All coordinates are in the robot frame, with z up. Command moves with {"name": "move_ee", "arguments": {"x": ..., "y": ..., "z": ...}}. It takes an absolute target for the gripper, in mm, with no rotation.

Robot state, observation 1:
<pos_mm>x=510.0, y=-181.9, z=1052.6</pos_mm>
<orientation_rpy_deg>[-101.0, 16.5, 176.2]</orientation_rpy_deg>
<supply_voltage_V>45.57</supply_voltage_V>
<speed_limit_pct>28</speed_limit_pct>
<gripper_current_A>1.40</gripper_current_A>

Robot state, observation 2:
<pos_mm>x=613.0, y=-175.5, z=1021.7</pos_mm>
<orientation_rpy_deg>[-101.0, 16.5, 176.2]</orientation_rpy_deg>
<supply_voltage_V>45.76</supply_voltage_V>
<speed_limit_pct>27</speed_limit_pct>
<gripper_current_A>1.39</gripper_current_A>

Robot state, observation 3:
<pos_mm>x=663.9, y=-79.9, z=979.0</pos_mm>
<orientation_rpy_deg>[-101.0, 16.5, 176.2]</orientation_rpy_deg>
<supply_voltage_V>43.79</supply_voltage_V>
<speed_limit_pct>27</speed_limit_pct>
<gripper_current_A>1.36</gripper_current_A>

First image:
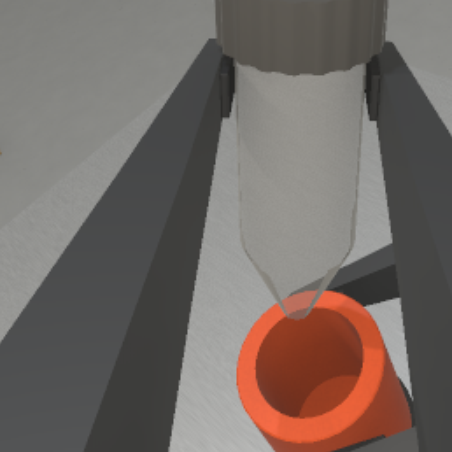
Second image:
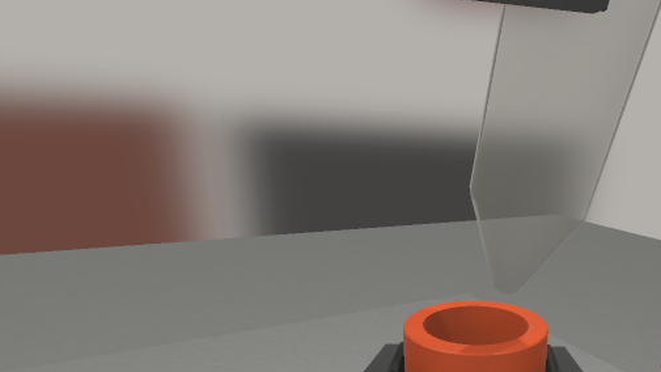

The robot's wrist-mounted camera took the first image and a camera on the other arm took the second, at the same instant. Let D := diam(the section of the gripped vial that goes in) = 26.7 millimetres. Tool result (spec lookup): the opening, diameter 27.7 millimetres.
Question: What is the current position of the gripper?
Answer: x=663.9, y=-79.9, z=979.0
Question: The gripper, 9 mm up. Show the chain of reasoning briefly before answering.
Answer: Now at x=663.9, y=-79.9, z=979.0
Move by x=0.0, y=0.0, z=9.0
x: 663.9 + 0.0 = 663.9
y: -79.9 + 0.0 = -79.9
z: 979.0 + 9.0 = 988.0
Answer: {"name": "move_ee", "arguments": {"x": 663.9, "y": -79.9, "z": 988.0}}
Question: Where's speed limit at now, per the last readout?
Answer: 27%
